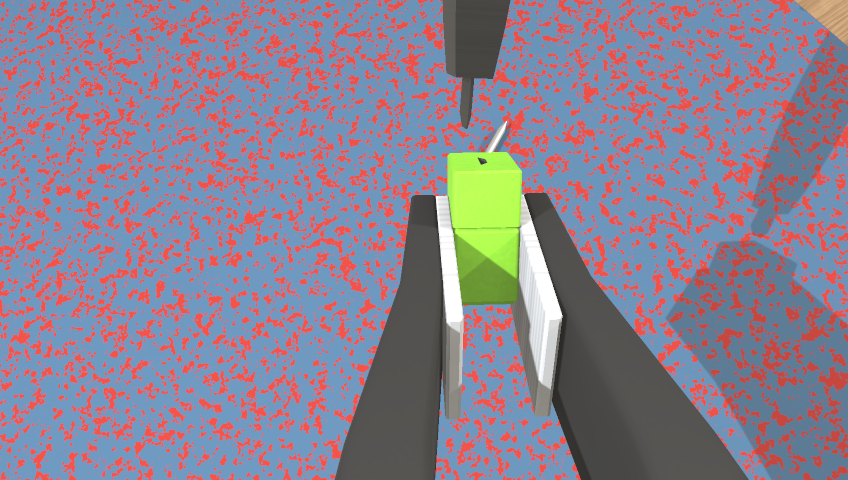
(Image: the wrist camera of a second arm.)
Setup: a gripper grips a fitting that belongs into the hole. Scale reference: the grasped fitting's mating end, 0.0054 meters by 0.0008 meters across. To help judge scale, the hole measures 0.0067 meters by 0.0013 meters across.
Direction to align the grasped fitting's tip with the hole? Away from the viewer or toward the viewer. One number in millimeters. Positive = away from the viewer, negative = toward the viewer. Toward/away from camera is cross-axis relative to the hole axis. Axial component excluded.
1.2
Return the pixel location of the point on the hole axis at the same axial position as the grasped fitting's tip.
(483, 126)
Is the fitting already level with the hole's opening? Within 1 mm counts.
no
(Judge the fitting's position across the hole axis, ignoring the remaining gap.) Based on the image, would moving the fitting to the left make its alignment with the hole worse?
Yes
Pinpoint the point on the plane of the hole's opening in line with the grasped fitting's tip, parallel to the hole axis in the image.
(464, 162)
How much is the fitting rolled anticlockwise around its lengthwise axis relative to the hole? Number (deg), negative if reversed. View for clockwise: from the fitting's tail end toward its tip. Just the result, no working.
10.5
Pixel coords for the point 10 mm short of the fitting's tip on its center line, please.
(469, 67)
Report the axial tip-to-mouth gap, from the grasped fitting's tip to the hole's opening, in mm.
6.0
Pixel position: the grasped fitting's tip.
(465, 127)
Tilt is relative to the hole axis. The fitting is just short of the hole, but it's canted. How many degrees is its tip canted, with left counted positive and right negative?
+4.3°
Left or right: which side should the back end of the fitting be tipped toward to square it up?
Left
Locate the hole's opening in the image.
(482, 160)
